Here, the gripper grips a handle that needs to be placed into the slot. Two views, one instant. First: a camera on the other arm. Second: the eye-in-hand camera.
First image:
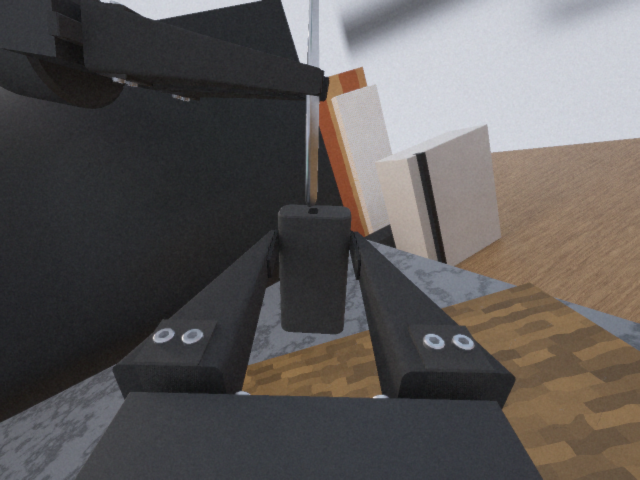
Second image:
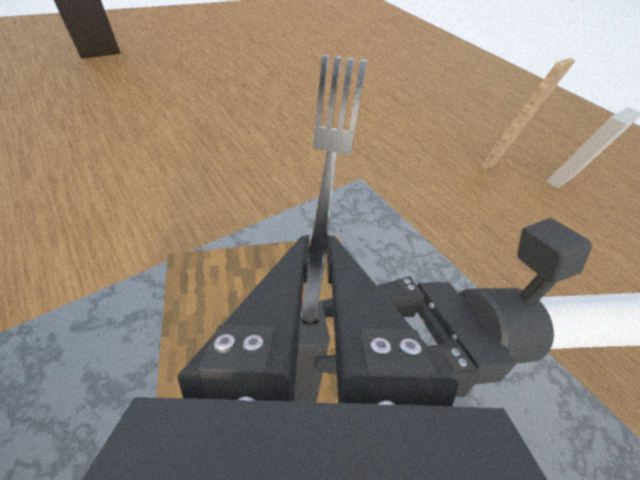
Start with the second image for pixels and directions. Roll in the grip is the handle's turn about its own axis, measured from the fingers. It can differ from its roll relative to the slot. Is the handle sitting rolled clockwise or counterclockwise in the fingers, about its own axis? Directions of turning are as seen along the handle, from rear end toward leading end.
clockwise
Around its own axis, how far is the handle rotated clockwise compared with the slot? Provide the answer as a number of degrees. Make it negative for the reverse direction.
27
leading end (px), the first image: (311, 205)
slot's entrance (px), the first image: (313, 210)
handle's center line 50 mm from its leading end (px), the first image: (312, 113)
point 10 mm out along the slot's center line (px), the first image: (313, 194)
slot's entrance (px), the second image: (310, 321)
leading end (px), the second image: (308, 320)
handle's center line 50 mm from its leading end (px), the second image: (315, 265)
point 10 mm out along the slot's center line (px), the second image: (311, 311)
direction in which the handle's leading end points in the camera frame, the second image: [-0.10, 0.83, 0.55]
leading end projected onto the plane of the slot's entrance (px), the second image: (307, 323)
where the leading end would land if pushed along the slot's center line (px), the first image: (311, 209)
